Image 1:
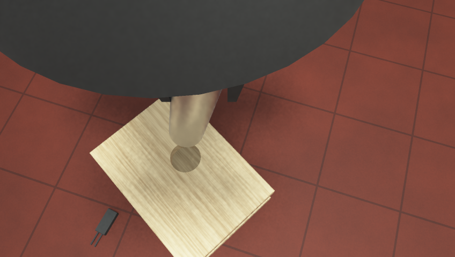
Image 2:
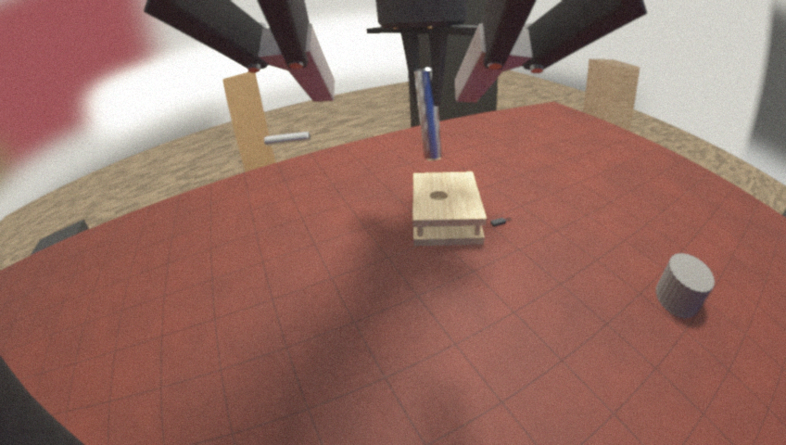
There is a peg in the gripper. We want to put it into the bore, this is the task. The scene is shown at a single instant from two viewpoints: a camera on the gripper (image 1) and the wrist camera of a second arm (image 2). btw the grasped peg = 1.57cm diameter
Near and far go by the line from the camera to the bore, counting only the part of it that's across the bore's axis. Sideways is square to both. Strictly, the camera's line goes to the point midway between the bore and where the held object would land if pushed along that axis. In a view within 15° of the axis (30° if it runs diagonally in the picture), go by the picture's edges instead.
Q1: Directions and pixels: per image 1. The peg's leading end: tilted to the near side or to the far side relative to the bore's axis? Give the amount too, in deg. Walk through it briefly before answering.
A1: Leading end at (186, 131)
30 mm back along its center line: (191, 110)
If it were straight, that would be at (177, 103)
The difference has a component of 10.4 px to the near side
At about 2.43 px/mm, that's 10.4 / 2.43 = 4.3 mm
Its back end leans asin(4.3 / 30) = 8° that way, so its leading end points to the far side
=> far side, 8 deg
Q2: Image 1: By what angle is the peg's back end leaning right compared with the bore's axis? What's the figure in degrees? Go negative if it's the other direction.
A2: +7
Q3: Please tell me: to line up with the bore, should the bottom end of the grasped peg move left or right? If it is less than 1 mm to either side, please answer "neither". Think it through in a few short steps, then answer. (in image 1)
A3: Leading end at (186, 131), bore at (185, 157)
Gap along the axis ≈ 35.2 mm
Pushed straight in, it lands at (193, 154)
Its miss has a component of 8.6 px right
Scale that way ≈ 1.87 px/mm
Offset = 8.6 / 1.87 = 4.6 mm
=> left
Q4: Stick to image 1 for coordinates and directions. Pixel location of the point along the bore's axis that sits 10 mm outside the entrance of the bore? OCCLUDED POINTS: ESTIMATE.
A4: (183, 151)
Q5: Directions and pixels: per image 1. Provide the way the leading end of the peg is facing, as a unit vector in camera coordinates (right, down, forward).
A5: [-0.16, 0.27, 0.95]
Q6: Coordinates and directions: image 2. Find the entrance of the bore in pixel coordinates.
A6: (438, 195)
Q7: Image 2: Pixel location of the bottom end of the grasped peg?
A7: (433, 158)
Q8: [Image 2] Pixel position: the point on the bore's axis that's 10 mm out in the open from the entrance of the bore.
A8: (438, 185)
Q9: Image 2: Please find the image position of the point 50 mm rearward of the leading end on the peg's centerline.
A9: (427, 100)
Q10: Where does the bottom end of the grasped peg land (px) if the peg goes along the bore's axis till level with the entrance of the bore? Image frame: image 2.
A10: (433, 194)
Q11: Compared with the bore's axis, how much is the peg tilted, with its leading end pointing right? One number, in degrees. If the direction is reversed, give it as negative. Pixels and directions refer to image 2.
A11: +4
